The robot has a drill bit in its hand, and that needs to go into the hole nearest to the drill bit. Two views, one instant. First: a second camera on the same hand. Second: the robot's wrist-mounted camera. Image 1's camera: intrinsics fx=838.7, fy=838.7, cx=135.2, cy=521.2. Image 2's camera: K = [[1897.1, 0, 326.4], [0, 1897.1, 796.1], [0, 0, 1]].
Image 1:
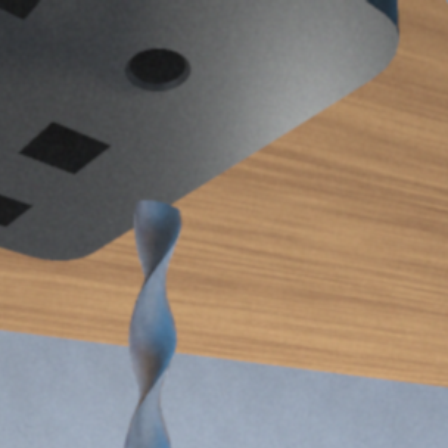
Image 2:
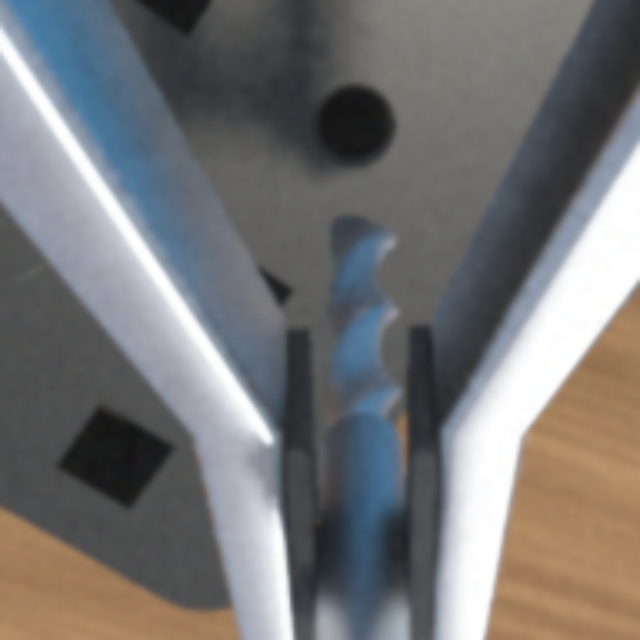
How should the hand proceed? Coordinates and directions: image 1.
Tilt the drill bit's back end 2.4° right, pivoting on its leading end. Shift the drill bit 5 mm towards the camera. Then slide it straight in.
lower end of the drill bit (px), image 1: [158, 207]
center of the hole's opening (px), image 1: [157, 70]
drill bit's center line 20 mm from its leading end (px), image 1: [153, 331]
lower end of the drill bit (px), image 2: [363, 232]
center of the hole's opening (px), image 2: [353, 126]
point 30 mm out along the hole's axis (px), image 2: [364, 223]
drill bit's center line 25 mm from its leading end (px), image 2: [362, 327]
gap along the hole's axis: 19 mm
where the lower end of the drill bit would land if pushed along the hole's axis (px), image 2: [356, 170]
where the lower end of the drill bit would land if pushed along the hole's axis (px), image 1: [158, 92]

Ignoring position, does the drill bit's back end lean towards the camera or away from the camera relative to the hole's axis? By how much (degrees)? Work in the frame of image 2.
0.5° towards

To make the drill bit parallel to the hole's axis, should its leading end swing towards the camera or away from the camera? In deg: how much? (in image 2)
0.5° towards
